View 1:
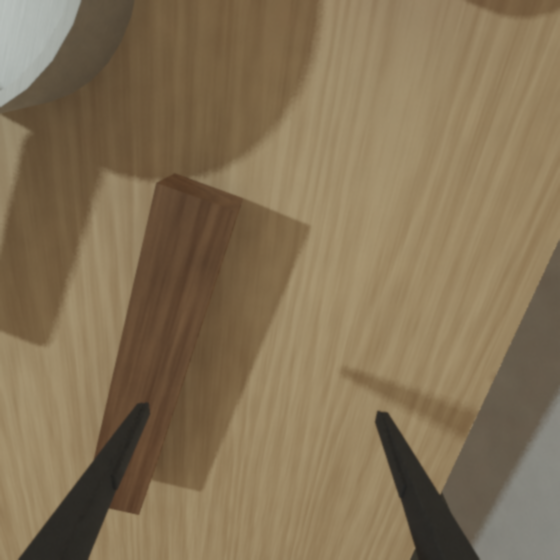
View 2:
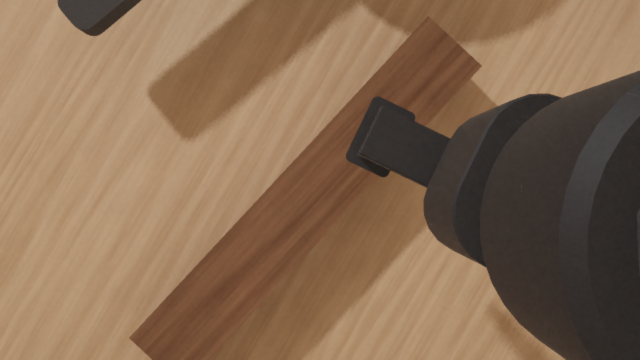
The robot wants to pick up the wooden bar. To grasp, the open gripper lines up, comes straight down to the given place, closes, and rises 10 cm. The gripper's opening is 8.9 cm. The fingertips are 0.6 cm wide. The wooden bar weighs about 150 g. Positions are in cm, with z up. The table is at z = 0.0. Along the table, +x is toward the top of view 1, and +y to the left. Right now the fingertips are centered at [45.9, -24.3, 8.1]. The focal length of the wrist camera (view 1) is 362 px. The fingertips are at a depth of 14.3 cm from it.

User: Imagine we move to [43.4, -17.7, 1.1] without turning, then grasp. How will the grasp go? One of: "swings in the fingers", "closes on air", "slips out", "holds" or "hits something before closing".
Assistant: holds

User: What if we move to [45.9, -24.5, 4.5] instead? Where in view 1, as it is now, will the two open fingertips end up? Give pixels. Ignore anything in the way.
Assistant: [180, 352] and [362, 360]

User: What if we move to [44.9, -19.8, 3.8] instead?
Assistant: [92, 362] and [265, 368]

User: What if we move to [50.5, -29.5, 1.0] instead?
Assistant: [281, 241] and [450, 249]

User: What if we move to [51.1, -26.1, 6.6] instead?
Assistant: [192, 271] and [427, 282]

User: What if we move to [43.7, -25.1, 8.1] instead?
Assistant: [177, 449] and [388, 456]

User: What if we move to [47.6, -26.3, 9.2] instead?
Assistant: [193, 391] and [446, 401]

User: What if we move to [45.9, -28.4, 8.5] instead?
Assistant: [255, 415] and [484, 423]
